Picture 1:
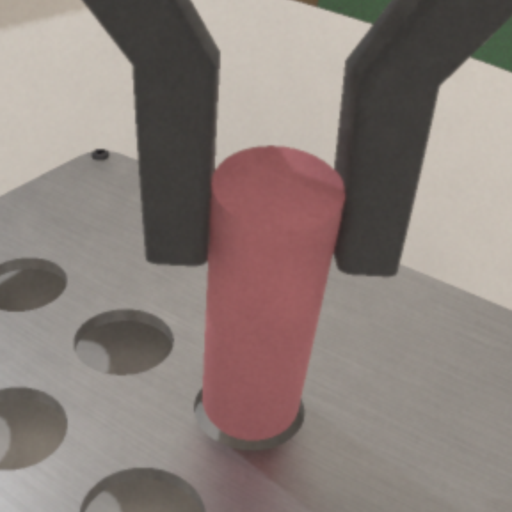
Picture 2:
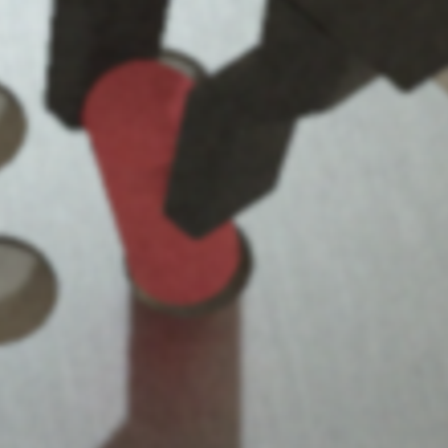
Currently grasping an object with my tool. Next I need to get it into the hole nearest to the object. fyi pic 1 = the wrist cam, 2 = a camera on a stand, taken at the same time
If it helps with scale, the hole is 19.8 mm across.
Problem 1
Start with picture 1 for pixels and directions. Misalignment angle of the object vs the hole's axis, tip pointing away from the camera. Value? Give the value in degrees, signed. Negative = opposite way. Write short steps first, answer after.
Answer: If it were straight, the object would be seen about 45° from end-on
It's seen about 34° from end-on
Its top leans 45 - 34 = 11° closer to the camera, so its tip points farther from the camera
Answer: +11
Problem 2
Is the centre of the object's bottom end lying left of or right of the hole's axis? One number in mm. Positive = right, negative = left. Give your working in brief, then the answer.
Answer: Tip at (250, 398), hole at (249, 408)
Gap along the axis ≈ 3.7 mm
Pushed straight in, it lands at (249, 413)
Its miss has a component of 0.6 px right
Scale that way ≈ 5.65 px/mm
Offset = 0.6 / 5.65 = 0.1 mm
Answer: +0.1
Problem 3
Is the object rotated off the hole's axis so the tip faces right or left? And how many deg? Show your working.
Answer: Tip at (250, 398)
30 mm back along its center line: (266, 280)
If it were straight, that would be at (263, 256)
The difference has a component of 4.7 px right
At about 6.9 px/mm, that's 4.7 / 6.9 = 0.7 mm
Its top leans asin(0.7 / 30) = 1° that way, so its tip points left
Answer: left, 1°
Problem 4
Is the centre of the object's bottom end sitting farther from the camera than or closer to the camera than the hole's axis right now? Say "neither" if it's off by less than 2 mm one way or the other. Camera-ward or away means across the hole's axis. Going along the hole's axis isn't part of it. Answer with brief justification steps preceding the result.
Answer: Picture 1: tip at (250, 398), hole at (249, 408)
Picture 2: tip at (182, 252), hole at (188, 260)
Let g be the gap along the axis, d the offset away from picture 1's camera, and s the offset to the right in picture 1
s ≈ 0.1 mm
In picture 1 it looks 1.7 mm out along the axis: 0.69 g + 0.72 d = 1.7
In picture 2 it looks -0.8 mm across the axis (right is positive): 0.75 d + 0.66 s = -0.8
Solving: g = 3.7 mm, d = -1.2 mm
Answer: neither
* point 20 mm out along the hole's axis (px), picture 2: (189, 188)
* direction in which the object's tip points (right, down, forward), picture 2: [0.14, 0.45, 0.88]
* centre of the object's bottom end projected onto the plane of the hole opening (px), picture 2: (182, 265)
